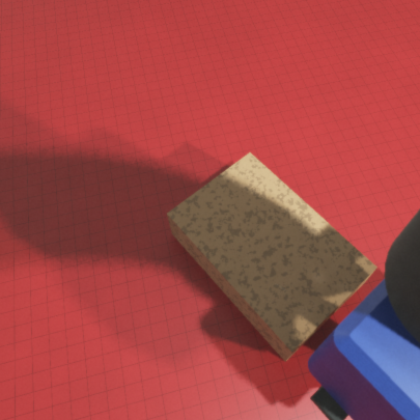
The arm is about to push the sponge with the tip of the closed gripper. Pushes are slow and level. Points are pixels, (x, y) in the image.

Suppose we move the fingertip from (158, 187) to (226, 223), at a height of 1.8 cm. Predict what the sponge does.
It slides along with almost no turn.
